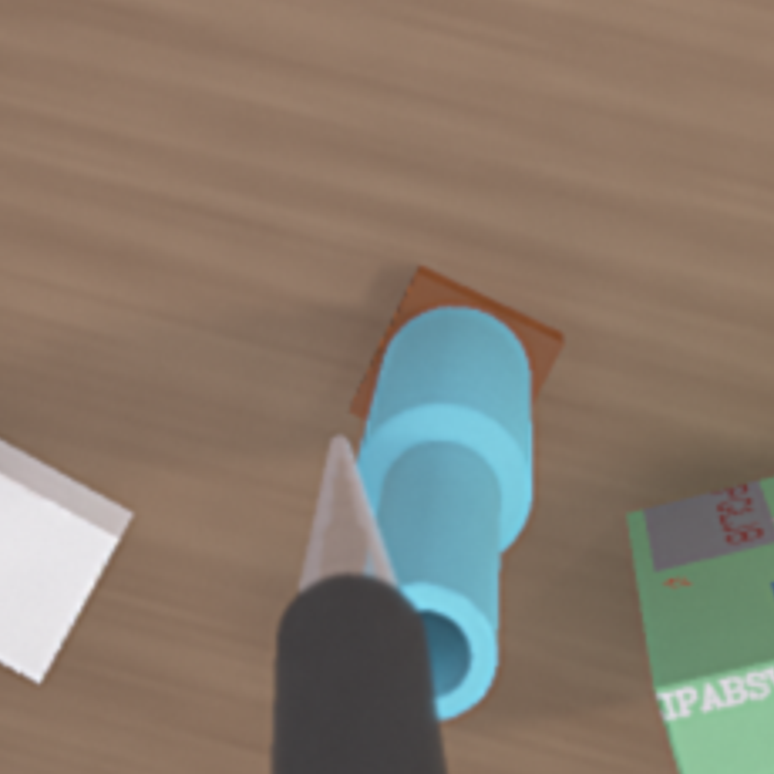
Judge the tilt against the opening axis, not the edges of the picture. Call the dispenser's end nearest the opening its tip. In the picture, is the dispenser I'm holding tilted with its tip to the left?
Yes

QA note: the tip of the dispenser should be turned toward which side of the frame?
Right

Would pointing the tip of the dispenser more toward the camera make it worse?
No

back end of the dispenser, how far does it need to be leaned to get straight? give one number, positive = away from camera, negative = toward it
+2°

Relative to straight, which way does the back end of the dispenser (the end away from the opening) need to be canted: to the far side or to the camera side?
Far side

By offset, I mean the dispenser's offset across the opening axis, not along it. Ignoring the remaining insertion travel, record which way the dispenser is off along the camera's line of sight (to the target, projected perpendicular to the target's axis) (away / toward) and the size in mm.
Toward, 23.5 mm

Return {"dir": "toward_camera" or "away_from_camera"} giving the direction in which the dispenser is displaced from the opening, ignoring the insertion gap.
{"dir": "toward_camera"}

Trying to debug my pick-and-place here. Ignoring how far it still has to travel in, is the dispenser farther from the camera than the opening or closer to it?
Closer

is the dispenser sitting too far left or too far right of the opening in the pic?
too far left

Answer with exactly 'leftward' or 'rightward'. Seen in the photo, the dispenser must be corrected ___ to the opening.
rightward
